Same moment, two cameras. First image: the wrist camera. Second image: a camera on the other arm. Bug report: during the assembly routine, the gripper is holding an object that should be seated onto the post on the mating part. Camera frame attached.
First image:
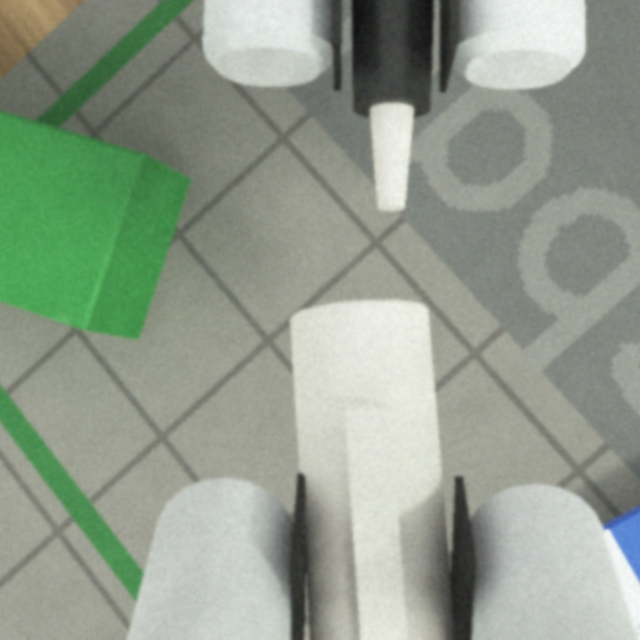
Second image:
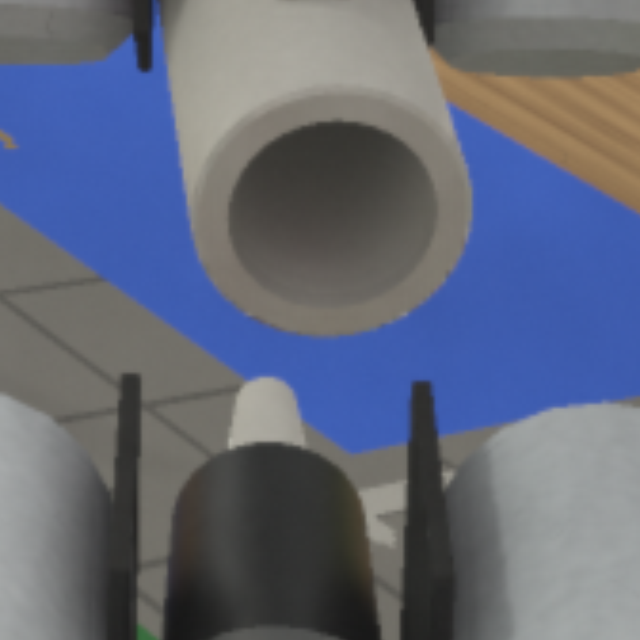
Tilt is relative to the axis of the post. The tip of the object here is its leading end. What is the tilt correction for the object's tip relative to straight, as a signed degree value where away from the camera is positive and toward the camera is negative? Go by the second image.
-3°

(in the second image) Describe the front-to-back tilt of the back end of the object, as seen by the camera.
Leaning toward the camera

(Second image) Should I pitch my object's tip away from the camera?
No.

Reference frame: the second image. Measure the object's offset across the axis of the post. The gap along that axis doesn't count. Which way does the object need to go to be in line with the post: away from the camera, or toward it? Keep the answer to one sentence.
It needs to go away from the camera.

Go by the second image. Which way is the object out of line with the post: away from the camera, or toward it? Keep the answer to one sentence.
It is out of line toward the camera.

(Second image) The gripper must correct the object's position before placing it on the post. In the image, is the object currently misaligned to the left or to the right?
To the right

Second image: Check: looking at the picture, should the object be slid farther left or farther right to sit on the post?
Farther left

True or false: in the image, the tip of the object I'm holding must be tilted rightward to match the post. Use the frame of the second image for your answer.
False

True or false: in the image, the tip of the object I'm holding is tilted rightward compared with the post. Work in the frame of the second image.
True

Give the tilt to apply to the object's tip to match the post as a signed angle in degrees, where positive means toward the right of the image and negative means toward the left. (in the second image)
-5°
